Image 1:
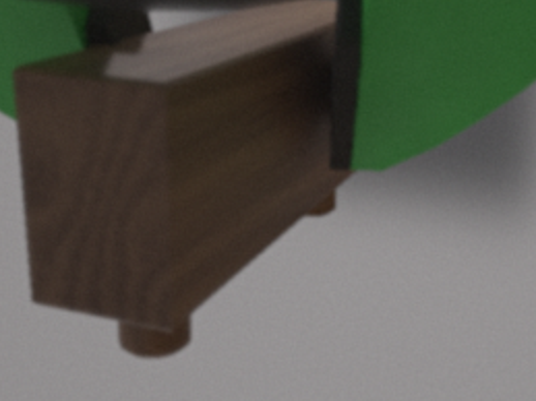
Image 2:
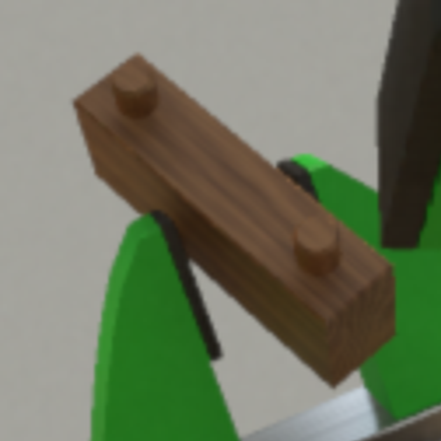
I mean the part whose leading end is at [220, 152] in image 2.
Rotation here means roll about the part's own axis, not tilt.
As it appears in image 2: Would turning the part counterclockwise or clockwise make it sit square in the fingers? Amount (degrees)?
20° clockwise

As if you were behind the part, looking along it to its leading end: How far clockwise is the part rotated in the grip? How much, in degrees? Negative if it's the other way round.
20

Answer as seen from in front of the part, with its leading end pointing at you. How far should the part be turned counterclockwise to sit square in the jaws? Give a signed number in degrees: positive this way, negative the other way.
-20
